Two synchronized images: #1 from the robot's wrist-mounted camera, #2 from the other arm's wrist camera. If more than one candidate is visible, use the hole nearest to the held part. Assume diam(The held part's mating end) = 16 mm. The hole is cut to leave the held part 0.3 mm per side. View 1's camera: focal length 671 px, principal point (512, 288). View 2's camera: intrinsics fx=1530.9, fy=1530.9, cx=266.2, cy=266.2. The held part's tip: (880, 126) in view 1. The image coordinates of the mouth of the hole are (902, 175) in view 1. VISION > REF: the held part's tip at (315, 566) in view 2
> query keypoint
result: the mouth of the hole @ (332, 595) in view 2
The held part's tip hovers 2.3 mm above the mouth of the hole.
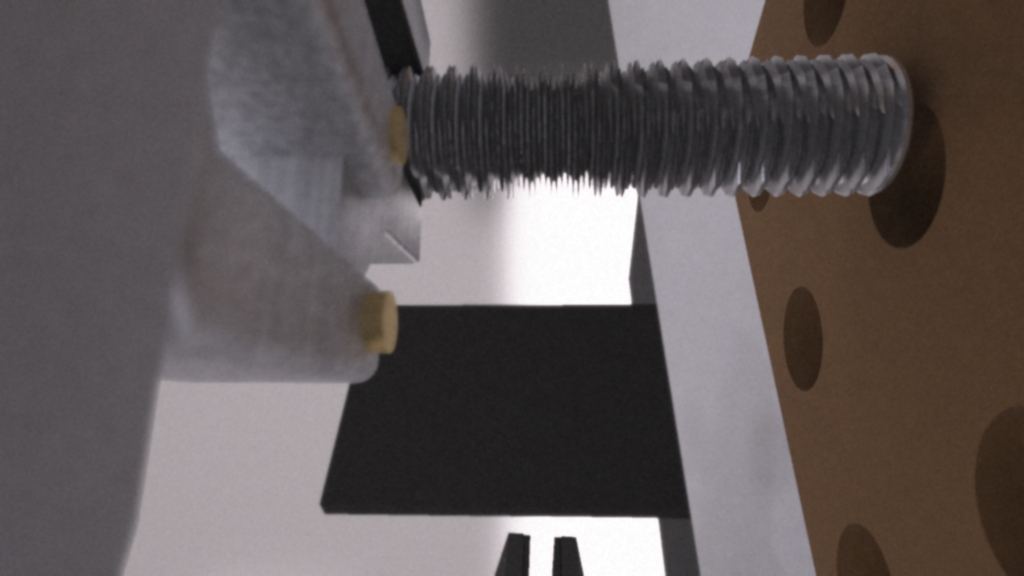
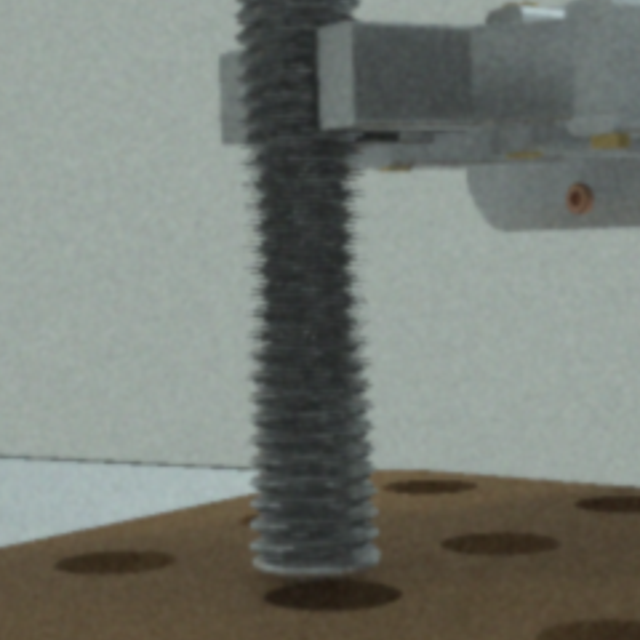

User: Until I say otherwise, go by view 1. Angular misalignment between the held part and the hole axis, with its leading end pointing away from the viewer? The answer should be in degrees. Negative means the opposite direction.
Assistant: 0.0

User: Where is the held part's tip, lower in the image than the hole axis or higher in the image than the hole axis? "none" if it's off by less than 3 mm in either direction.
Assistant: Higher

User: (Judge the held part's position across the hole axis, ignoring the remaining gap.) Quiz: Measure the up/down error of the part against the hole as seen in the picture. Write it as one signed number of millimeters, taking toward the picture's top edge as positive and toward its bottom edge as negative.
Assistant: +6 mm

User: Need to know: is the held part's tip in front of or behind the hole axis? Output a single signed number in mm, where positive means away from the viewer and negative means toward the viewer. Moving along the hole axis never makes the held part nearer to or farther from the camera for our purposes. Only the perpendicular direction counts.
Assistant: 1

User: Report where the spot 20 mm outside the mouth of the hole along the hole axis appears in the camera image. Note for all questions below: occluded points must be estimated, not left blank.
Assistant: (723, 177)

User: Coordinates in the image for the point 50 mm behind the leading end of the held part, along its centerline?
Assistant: (445, 134)

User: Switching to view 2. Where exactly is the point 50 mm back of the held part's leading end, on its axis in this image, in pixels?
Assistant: (302, 159)

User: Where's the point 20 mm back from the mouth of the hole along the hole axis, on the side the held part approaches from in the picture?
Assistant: (327, 427)

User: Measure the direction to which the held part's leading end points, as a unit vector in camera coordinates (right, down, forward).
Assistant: [0.03, 1.00, 0.01]

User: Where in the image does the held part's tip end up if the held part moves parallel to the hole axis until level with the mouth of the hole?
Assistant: (316, 585)

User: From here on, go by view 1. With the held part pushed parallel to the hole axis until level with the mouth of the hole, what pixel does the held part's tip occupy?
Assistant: (901, 125)
